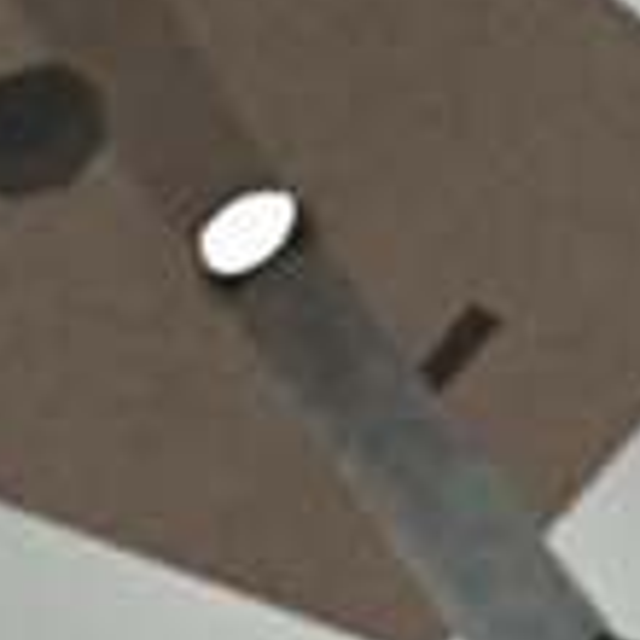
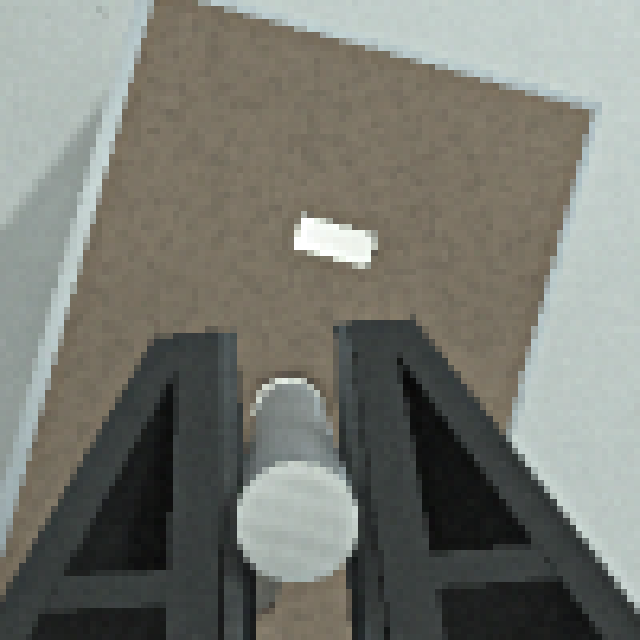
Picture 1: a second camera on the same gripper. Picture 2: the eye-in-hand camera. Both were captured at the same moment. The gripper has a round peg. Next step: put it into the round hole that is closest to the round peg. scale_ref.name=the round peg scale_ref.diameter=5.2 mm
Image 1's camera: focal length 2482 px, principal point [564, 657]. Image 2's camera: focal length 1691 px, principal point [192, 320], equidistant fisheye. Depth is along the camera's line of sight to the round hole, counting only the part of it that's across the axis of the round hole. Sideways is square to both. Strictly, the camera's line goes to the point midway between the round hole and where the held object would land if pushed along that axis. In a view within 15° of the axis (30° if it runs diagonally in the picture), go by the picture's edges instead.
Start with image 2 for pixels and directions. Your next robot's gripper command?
It's lined up and straight, so guide it straight in.
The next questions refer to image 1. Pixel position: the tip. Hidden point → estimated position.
[290, 298]
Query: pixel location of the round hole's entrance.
[261, 255]
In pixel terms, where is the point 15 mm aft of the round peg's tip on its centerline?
[442, 506]
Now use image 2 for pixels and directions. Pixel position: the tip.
[290, 416]
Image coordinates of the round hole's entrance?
[288, 413]
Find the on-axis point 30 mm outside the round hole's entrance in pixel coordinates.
[290, 452]
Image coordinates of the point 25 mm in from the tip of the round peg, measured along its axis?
[292, 449]
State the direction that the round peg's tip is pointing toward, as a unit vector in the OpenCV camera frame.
[0.05, -0.02, 1.00]
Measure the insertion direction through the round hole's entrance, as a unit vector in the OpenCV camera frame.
[0.05, -0.02, 1.00]
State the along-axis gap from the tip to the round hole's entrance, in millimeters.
3.3
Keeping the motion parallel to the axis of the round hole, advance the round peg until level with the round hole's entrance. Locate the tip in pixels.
[290, 412]
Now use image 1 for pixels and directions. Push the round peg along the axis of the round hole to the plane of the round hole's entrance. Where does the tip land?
[260, 257]
